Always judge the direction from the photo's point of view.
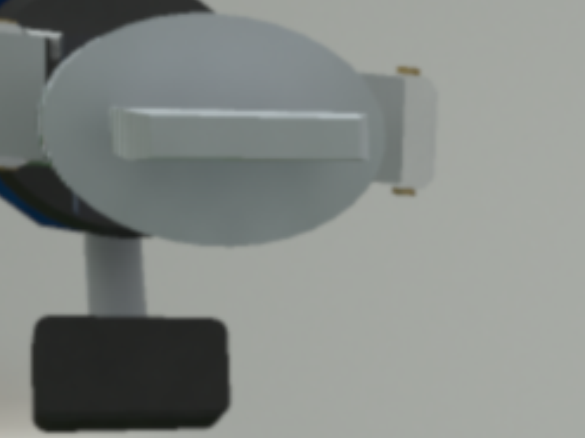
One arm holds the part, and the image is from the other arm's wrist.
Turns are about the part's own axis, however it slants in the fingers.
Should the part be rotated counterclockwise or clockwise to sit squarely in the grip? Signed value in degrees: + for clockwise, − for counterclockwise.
+4
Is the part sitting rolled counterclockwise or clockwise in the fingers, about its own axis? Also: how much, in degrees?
counterclockwise, 4°
